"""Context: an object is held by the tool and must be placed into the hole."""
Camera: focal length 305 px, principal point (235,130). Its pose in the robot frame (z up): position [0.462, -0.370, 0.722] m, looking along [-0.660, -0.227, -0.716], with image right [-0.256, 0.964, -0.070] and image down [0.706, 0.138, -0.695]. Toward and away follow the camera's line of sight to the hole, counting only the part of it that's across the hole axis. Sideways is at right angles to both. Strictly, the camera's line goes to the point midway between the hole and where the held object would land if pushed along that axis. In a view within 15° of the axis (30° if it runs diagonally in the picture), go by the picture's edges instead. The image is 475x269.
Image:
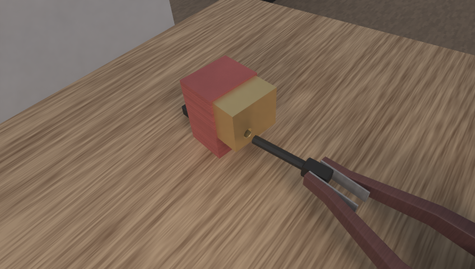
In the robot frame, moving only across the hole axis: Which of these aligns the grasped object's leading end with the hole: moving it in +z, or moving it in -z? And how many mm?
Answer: 6 mm +z
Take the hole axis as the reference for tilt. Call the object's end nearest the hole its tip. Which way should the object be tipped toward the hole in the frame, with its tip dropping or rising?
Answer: rising
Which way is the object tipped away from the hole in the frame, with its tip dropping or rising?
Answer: dropping
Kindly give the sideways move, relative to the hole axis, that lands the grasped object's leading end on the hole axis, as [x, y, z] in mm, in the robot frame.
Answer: [2.2, -1.4, 5.9]
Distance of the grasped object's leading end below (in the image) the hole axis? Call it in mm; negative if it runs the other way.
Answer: 1
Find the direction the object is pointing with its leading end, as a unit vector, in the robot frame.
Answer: [-0.39, -0.92, 0.04]
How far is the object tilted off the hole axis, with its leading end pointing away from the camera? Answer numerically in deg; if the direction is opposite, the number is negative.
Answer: -7
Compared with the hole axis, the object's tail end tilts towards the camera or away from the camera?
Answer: Away
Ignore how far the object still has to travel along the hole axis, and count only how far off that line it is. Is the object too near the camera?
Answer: No
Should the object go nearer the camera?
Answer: Yes
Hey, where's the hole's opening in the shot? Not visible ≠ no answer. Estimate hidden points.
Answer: (247,133)
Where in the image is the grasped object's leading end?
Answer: (254,139)
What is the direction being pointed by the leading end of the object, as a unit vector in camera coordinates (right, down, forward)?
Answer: [-0.79, -0.43, 0.44]
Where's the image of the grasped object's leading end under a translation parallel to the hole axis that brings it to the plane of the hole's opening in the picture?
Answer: (250,136)
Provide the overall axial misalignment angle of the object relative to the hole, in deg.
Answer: 10
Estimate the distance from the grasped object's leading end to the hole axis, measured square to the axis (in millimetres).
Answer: 6
